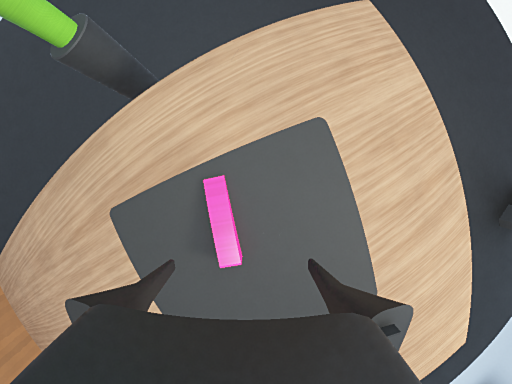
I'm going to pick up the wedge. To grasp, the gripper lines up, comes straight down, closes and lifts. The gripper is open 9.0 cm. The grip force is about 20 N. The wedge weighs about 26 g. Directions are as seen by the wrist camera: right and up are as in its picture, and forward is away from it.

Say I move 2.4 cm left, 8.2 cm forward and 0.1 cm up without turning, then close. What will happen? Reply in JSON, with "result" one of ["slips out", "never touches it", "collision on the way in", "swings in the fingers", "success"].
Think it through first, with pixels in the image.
Open fingertips: (181, 238) and (266, 238)
Their height above the table: 2.2 cm
Way in: clear.
Between the pads: nothing. They close 0.4 cm short of it.
Answer: {"result": "never touches it"}

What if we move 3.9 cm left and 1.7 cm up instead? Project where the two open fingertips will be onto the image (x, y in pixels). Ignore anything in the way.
(125, 236) and (248, 239)

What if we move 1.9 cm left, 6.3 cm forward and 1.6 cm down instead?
(180, 258) and (272, 259)

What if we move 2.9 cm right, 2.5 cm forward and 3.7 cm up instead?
(220, 208) and (337, 205)

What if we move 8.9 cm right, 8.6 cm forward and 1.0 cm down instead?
(287, 248) and (364, 242)
